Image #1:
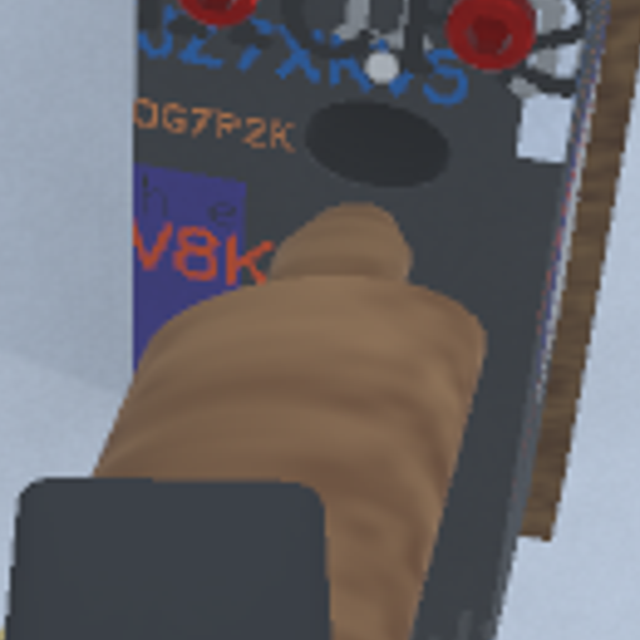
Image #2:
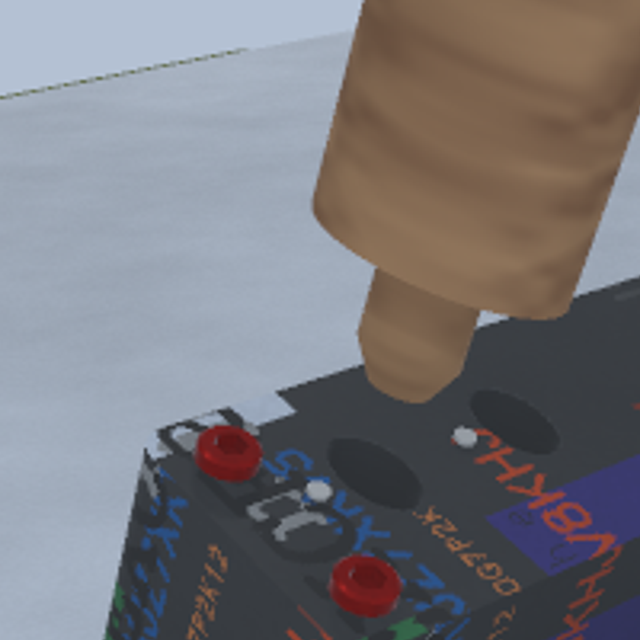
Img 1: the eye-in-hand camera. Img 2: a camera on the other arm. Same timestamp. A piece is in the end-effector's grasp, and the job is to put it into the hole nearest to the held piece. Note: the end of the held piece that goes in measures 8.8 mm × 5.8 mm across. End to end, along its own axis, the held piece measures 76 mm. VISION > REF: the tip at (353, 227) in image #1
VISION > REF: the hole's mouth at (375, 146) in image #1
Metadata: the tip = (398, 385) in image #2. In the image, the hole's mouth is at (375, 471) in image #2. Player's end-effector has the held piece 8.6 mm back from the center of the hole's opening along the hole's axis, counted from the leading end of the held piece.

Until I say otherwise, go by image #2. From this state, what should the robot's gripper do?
Twist the piece 24° clockwise, as seen from its rear end. Then guide it straight in.
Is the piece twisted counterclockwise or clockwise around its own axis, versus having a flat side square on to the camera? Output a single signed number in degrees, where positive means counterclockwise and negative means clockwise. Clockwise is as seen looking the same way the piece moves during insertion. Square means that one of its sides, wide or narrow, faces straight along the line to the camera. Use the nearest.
-15
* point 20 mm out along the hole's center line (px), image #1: (307, 343)
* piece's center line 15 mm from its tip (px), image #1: (299, 384)
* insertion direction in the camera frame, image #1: [0.26, -0.67, 0.70]
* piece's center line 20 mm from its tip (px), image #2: (465, 167)
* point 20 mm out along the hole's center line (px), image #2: (438, 268)
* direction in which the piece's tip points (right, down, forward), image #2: [-0.22, 0.79, 0.57]
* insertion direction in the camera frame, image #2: [-0.22, 0.79, 0.57]
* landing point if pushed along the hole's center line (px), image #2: (372, 469)
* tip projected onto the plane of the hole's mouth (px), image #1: (381, 147)
